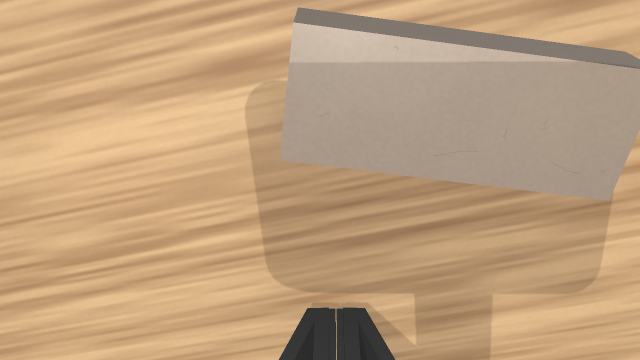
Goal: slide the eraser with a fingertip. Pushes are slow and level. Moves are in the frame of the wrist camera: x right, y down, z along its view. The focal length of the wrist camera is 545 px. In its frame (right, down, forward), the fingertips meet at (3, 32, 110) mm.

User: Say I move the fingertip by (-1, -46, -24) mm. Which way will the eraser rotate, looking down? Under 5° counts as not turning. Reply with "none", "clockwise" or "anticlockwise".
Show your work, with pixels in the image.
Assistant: The push goes from (336, 337) to (332, 87).
In the image, it goes mostly up.
The center of mass is at (455, 105).
The push's line passes left of the center of mass.
Pushing up, left of the center of mass, turns it clockwise.
Answer: clockwise
